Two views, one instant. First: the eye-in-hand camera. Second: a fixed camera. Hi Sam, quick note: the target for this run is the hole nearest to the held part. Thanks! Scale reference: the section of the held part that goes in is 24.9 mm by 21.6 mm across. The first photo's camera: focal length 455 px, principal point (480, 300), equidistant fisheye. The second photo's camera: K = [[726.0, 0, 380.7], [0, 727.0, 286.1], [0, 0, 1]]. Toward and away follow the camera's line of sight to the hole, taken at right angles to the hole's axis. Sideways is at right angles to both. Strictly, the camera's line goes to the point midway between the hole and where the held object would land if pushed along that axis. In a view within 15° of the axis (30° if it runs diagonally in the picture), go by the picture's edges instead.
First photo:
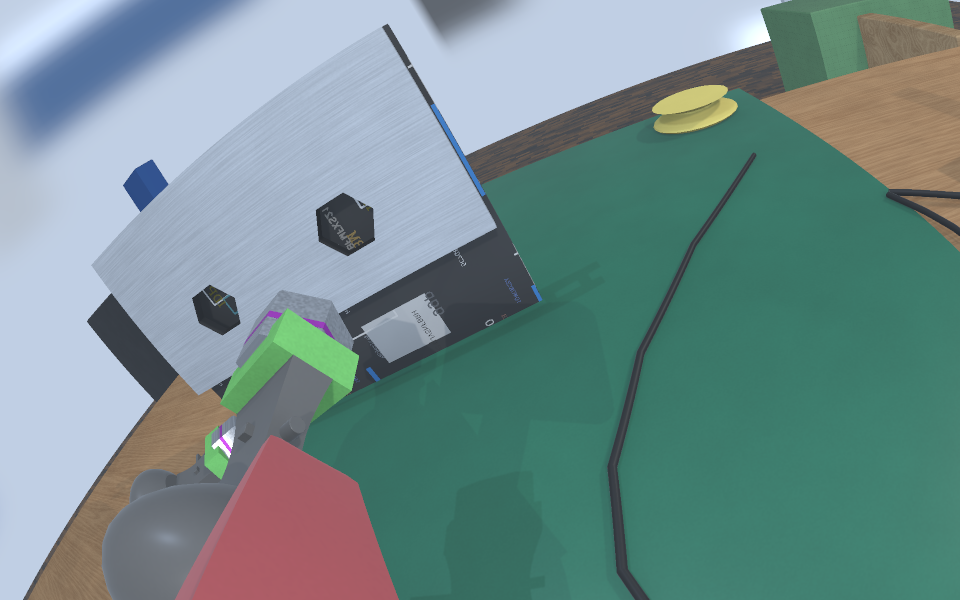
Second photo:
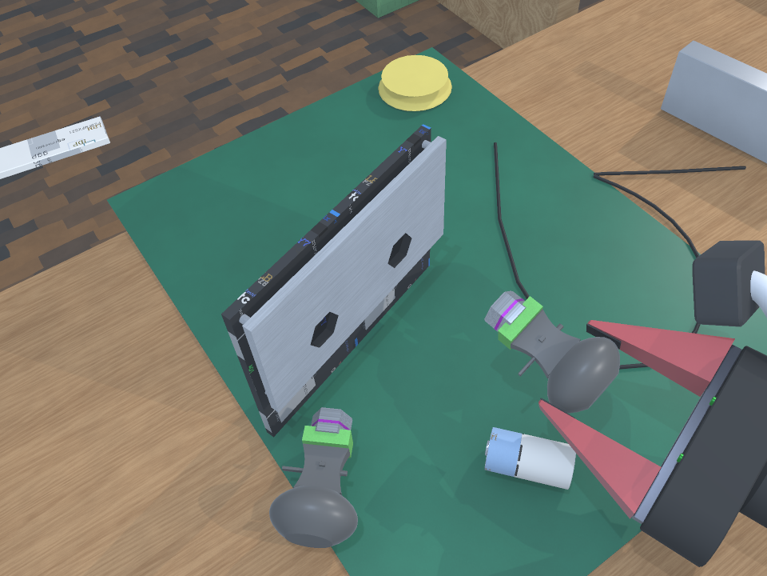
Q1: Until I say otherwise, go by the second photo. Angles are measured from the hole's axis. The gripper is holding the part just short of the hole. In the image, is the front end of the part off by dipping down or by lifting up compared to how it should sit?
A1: up
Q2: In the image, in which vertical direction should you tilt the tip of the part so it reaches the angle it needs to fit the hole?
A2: Down
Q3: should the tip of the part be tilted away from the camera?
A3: yes
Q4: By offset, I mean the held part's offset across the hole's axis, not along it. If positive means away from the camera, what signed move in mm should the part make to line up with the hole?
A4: -3.3 mm
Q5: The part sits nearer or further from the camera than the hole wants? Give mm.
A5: Further, 3.3 mm.
